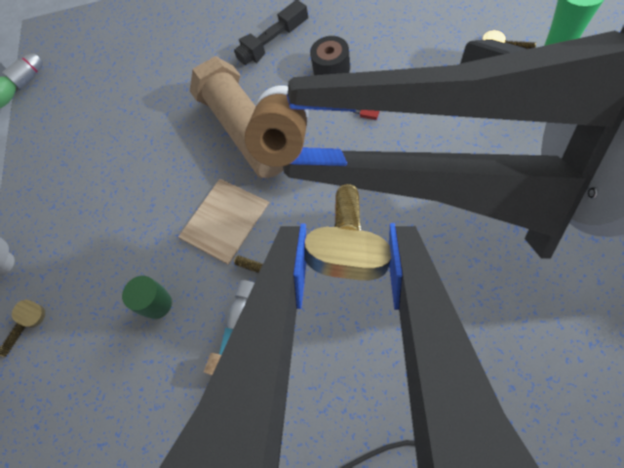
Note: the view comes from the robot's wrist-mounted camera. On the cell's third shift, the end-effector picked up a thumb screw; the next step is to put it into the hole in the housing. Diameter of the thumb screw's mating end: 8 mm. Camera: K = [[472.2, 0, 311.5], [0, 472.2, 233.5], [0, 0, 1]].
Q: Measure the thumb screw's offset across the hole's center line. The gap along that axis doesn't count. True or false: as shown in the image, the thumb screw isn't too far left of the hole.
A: True

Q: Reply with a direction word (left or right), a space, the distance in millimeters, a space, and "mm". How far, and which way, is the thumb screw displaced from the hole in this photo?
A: right 27.2 mm

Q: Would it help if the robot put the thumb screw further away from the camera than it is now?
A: No
